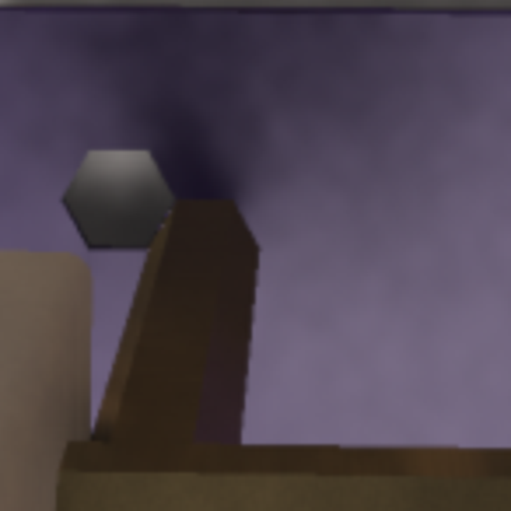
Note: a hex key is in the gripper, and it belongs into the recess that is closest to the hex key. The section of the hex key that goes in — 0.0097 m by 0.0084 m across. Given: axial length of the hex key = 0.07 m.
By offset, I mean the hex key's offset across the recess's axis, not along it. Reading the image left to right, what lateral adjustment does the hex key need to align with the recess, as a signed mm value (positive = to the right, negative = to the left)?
-8.3 mm
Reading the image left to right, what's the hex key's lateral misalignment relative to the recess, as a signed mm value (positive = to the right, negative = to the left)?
+8.3 mm
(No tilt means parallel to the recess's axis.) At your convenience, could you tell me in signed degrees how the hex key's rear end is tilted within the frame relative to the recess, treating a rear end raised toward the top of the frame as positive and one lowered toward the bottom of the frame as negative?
-2°
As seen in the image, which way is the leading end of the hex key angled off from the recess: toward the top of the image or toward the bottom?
top
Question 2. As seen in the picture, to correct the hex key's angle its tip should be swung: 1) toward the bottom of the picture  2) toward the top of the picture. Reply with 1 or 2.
1
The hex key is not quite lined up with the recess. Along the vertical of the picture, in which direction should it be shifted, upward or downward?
Upward
